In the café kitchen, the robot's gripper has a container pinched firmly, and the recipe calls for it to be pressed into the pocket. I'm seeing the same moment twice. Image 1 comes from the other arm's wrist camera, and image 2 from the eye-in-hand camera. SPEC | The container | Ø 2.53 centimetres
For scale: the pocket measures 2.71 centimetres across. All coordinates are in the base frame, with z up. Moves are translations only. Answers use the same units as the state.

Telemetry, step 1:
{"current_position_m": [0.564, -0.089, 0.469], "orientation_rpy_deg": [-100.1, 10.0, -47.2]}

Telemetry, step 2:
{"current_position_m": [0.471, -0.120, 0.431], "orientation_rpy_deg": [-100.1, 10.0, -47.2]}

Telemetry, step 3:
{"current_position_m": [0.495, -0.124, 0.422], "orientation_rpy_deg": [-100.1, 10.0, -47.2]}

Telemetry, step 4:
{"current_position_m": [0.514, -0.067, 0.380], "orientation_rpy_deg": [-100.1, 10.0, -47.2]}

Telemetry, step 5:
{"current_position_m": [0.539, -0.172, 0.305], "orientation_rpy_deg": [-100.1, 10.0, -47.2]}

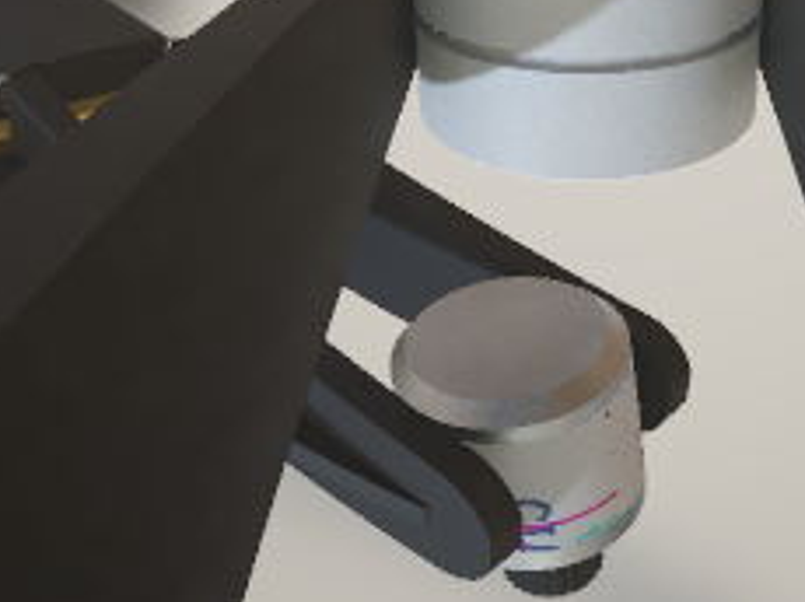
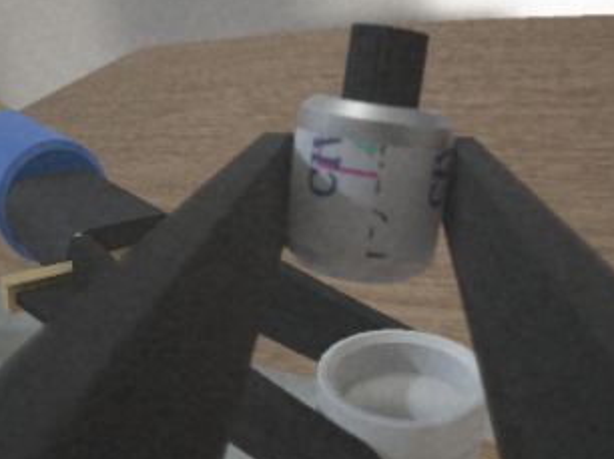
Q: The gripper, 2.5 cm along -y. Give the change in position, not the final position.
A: [0.000, -0.025, 0.000]

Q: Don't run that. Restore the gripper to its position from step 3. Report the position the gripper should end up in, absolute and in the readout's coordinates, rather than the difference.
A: [0.495, -0.124, 0.422]
